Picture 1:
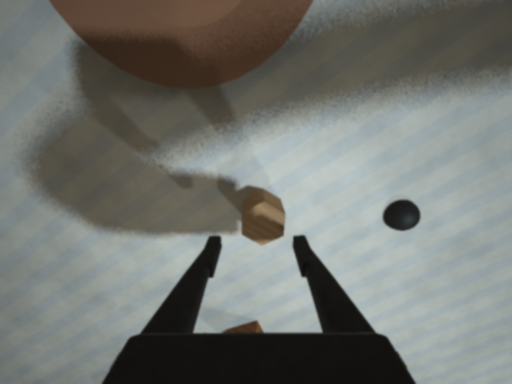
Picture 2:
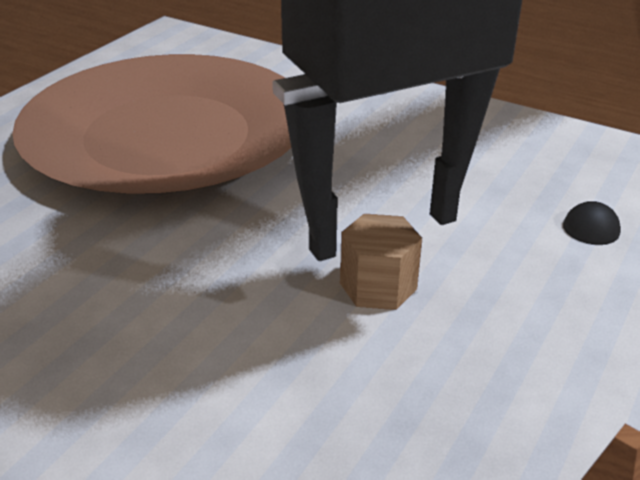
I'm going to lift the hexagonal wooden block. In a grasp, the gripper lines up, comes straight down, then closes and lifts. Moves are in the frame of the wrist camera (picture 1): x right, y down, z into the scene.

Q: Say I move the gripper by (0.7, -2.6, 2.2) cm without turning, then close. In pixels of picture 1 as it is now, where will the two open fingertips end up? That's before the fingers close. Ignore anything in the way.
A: (234, 205) and (296, 205)

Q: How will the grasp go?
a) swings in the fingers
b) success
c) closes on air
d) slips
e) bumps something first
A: b

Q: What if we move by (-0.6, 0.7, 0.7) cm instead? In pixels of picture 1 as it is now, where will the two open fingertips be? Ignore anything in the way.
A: (215, 248) and (283, 247)

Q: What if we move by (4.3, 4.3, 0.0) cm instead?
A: (278, 297) and (349, 297)

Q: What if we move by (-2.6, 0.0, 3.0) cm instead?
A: (199, 233) and (258, 233)

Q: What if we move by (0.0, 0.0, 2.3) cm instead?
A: (226, 235) and (287, 234)

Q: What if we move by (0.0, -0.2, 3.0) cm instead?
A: (227, 231) and (286, 230)
